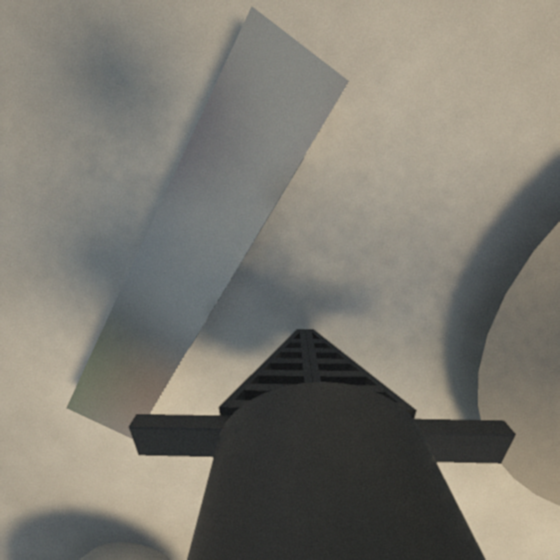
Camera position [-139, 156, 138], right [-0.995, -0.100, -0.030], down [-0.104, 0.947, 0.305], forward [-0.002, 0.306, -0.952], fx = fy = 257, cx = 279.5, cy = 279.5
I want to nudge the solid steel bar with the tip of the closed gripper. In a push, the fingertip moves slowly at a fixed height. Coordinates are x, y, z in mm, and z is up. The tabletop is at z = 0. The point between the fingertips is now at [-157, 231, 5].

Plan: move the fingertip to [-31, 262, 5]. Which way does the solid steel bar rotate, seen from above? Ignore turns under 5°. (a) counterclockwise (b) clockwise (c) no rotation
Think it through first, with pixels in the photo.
The push goes from [305, 334] to [95, 358].
In the photo, it goes mostly left.
The center of mass is at [184, 274].
The push's line passes below the center of mass.
Pushing left, below the center of mass, turns it clockwise.
Answer: b

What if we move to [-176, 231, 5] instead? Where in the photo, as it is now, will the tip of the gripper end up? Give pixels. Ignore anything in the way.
[337, 337]

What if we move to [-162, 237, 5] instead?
[311, 345]
